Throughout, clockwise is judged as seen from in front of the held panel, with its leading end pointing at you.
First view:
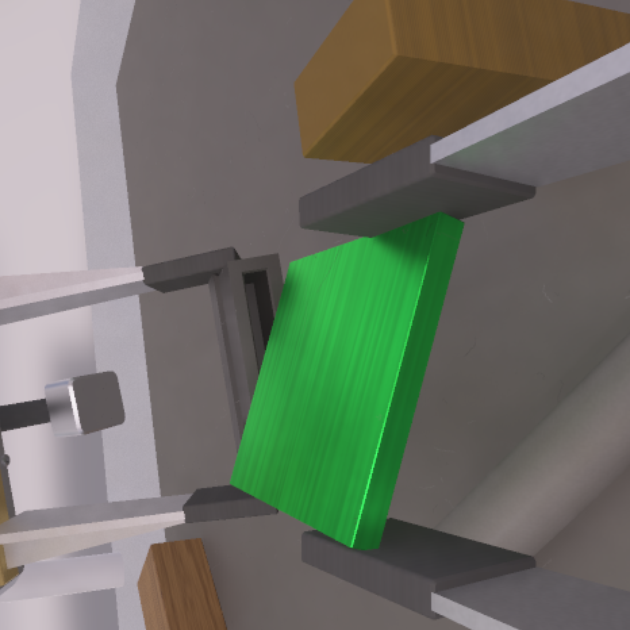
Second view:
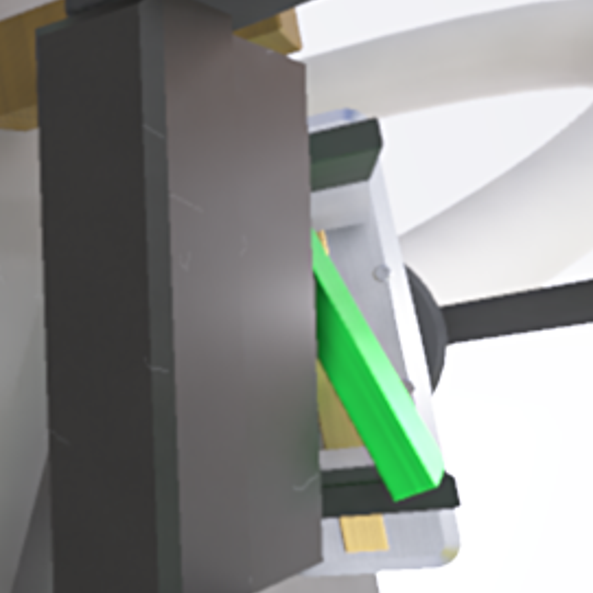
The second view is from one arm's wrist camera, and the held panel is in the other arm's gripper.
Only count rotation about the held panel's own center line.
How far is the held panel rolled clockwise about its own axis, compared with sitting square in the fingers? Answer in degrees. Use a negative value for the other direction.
-16.3

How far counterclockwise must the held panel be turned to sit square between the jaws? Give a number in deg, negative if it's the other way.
-16.3
